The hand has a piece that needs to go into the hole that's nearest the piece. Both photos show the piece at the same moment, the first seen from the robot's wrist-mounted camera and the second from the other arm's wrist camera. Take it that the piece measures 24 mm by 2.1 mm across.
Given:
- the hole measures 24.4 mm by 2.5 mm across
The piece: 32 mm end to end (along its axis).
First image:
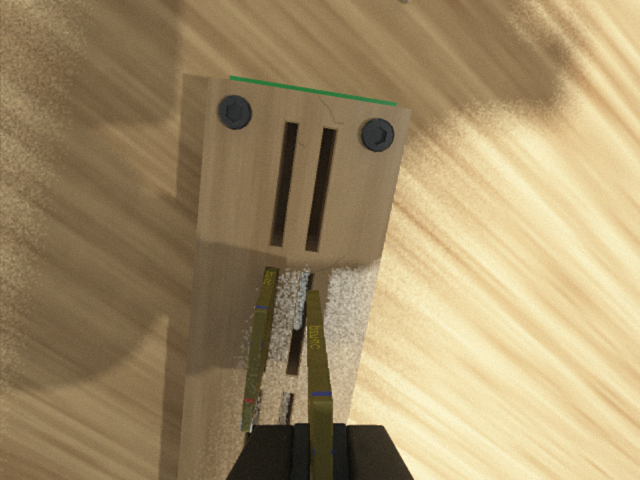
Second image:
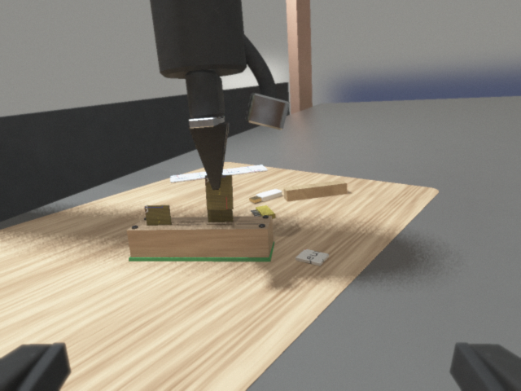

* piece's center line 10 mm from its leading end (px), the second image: (219, 198)
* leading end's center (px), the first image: (312, 352)
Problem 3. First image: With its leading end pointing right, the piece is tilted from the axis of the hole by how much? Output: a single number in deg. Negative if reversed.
-2
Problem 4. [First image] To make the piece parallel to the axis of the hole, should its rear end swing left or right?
left
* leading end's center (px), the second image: (220, 209)
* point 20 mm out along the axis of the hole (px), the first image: (294, 382)
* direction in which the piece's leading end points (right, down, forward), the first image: [-0.05, -0.25, 0.97]
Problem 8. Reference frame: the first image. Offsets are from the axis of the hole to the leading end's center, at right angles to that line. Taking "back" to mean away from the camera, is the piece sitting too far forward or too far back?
too far forward
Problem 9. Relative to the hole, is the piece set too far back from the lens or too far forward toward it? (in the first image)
Too far forward toward the lens, 2.9 mm.
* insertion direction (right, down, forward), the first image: [0.00, -0.29, 0.96]
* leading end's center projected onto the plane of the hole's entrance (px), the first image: (313, 314)
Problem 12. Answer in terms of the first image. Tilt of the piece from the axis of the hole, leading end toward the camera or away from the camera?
away
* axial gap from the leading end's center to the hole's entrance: 15.0 mm
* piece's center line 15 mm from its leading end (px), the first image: (316, 403)
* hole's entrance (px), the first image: (299, 326)
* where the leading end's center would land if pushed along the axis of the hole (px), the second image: (221, 225)
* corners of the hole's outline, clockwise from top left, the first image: (301, 272), (313, 274), (297, 376), (285, 375)
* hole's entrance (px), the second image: (218, 224)
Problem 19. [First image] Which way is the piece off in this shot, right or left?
It's off to the right.
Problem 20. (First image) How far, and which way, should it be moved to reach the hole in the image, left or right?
3.0 mm left
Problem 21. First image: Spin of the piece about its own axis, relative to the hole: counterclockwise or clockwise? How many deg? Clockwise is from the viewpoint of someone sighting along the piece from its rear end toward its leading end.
counterclockwise, 9°
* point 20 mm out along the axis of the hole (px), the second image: (217, 203)
